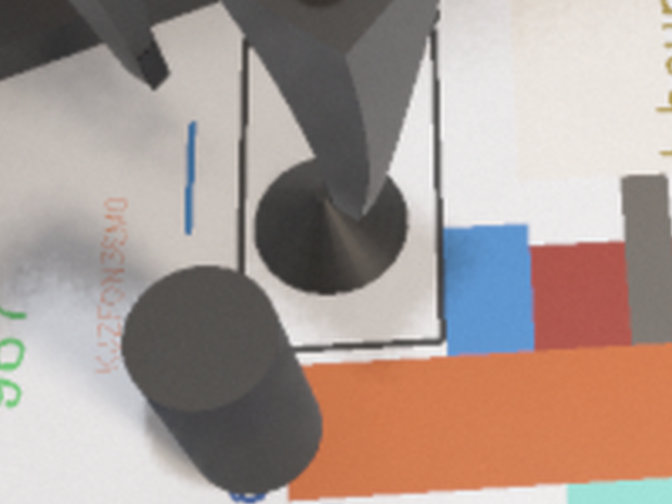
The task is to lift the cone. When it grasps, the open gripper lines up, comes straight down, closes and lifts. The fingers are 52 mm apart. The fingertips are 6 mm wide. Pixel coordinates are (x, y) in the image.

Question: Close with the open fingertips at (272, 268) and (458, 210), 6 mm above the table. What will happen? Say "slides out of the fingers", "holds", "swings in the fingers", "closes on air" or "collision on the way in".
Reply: slides out of the fingers
